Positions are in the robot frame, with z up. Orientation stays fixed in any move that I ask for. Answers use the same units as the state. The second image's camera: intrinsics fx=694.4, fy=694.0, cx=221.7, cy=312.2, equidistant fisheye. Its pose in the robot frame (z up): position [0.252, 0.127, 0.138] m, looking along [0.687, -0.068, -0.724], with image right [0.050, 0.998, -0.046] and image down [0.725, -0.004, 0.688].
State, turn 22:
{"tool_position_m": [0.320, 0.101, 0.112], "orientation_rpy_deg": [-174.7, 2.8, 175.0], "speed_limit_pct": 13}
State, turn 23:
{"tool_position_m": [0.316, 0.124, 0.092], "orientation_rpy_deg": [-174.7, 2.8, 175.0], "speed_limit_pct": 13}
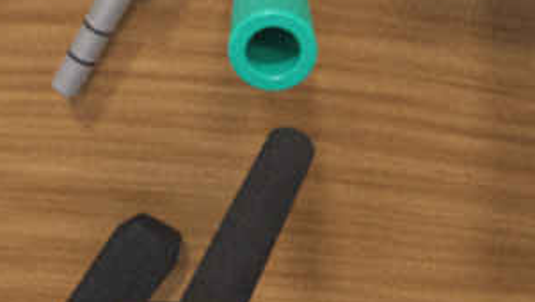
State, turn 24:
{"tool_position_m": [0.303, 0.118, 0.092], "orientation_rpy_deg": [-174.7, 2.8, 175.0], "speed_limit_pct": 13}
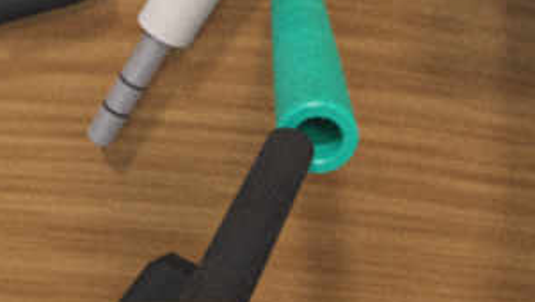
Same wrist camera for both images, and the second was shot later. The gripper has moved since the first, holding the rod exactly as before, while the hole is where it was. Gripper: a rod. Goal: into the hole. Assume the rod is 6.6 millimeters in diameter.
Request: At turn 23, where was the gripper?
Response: [0.316, 0.124, 0.092]
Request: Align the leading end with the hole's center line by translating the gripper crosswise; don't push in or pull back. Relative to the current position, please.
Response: [0.000, 0.004, 0.000]
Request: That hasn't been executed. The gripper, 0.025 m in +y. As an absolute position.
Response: [0.303, 0.143, 0.092]
